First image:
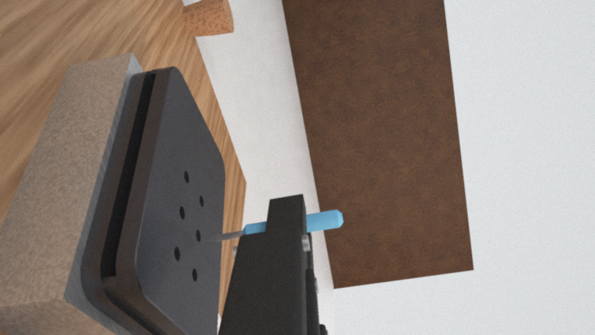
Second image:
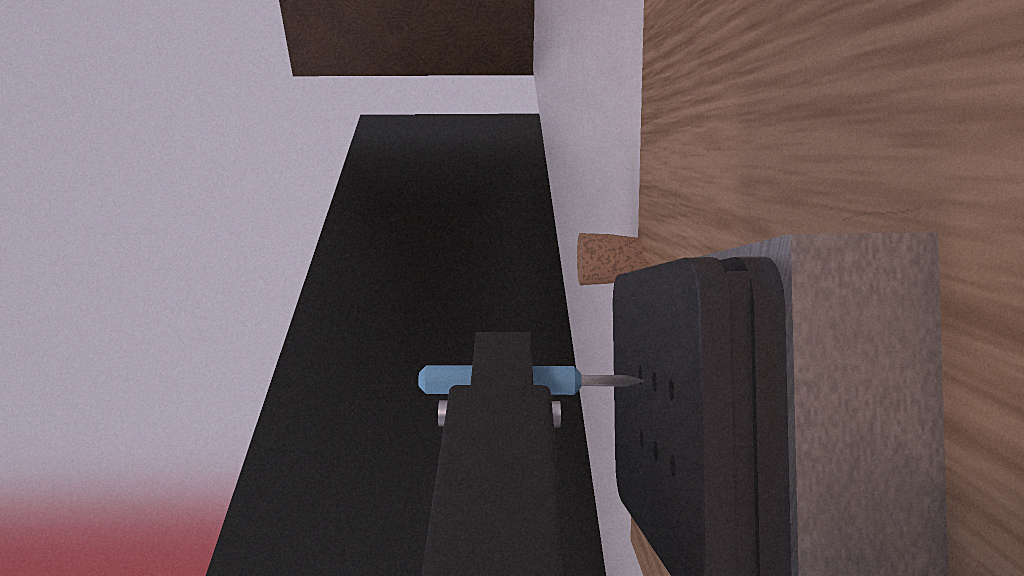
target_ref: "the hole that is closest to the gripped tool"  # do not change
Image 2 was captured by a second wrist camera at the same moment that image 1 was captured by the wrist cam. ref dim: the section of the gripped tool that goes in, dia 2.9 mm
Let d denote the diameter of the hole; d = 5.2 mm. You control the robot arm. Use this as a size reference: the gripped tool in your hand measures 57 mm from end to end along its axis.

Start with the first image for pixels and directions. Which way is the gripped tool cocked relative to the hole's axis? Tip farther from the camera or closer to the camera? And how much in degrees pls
closer, 2°

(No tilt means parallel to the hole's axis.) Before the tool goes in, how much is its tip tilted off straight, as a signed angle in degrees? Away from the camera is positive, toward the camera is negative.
-2°

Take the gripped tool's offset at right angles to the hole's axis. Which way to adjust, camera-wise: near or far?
Far.

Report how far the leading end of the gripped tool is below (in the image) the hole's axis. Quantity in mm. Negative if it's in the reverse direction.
+2
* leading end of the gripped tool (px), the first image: [205, 239]
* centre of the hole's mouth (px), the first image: [198, 235]
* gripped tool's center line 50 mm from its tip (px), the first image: [325, 220]
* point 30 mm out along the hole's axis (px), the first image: [268, 225]
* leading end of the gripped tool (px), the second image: [643, 380]
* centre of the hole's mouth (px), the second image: [654, 381]
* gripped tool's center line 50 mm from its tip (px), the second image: [446, 379]
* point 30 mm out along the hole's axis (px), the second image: [537, 383]
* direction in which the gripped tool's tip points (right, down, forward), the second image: [1.00, 0.01, 0.00]
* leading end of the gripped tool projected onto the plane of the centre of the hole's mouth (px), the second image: [656, 380]
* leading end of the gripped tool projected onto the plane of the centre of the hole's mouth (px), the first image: [198, 241]

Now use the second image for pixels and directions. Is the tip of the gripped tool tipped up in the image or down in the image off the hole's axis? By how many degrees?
down, 1°

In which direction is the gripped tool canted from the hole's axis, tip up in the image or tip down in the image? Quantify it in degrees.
down, 1°
